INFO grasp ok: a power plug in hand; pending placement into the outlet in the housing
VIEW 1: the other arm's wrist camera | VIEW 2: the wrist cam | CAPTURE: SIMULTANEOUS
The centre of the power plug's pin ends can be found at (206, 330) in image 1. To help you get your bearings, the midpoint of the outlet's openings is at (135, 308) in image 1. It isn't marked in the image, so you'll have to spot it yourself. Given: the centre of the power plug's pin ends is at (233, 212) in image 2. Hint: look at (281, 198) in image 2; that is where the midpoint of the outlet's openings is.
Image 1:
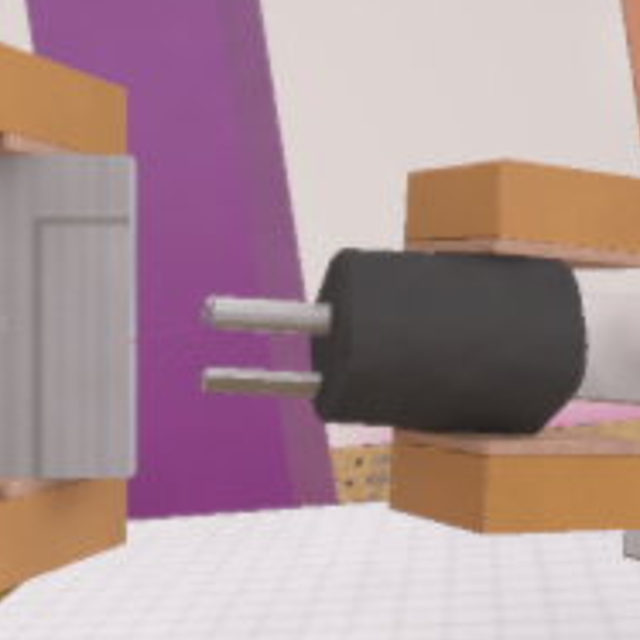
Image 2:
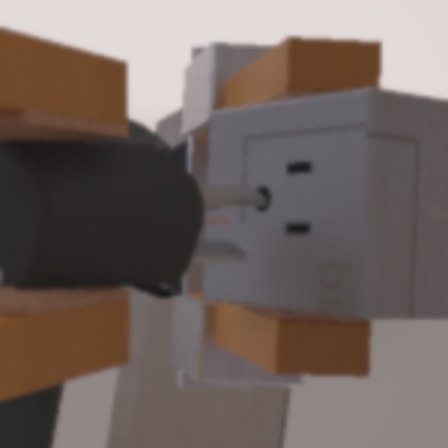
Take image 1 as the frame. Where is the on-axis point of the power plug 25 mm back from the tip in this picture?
(365, 339)

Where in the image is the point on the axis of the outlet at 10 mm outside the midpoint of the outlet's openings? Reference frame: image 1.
(197, 308)

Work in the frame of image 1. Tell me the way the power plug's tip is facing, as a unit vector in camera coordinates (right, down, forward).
[-1.00, -0.06, 0.07]

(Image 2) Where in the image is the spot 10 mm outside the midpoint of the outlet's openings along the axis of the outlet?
(245, 195)

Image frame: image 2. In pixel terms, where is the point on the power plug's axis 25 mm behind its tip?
(135, 212)

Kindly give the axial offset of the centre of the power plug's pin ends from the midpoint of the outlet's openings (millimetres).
11.5

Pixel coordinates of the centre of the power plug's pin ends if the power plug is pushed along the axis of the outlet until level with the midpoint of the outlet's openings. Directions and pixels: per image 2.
(274, 214)

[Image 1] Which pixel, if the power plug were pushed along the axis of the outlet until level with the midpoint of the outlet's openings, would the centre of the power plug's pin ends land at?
(135, 330)

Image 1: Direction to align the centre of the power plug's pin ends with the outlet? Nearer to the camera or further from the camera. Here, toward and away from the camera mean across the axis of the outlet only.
Further

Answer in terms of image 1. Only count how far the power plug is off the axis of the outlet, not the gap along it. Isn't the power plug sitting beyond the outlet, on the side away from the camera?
No

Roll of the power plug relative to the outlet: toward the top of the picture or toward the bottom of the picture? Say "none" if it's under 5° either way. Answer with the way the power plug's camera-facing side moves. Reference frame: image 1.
Up

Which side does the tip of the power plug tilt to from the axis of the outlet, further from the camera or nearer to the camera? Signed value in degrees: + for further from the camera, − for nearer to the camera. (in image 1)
+0.1

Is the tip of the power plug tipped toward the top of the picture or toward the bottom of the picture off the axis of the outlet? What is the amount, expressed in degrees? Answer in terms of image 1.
3.2° up

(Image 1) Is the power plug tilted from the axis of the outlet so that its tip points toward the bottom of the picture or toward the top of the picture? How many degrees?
3.2° up
